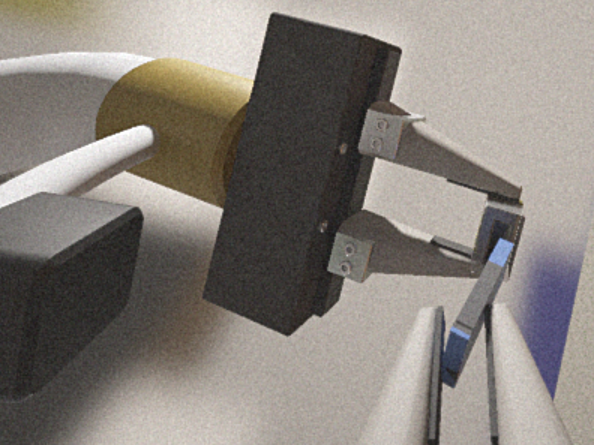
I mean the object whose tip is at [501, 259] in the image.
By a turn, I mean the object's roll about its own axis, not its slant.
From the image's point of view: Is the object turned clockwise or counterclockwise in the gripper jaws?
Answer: Clockwise
